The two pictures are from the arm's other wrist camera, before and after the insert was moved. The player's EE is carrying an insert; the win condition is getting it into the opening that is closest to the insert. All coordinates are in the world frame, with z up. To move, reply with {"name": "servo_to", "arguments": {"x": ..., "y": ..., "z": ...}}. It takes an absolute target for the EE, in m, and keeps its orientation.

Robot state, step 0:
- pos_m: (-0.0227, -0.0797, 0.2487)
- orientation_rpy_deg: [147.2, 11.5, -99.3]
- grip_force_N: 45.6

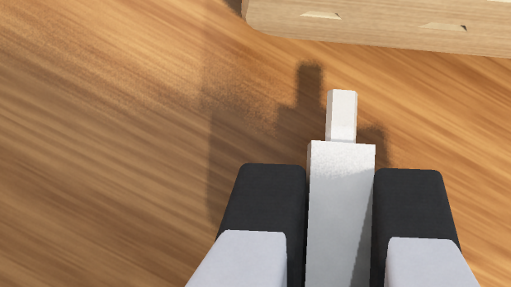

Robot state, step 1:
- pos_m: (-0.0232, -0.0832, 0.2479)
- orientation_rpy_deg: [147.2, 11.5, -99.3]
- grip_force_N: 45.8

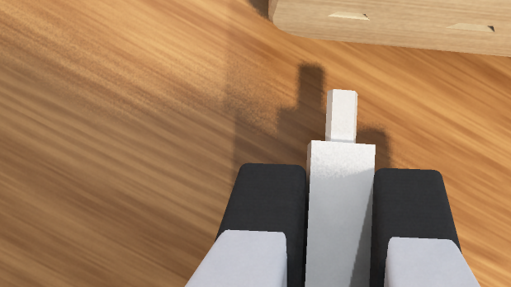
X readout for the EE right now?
-0.0232 m
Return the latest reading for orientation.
[147.2, 11.5, -99.3]
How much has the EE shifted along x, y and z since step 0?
(-0.0005, -0.0035, -0.0008)
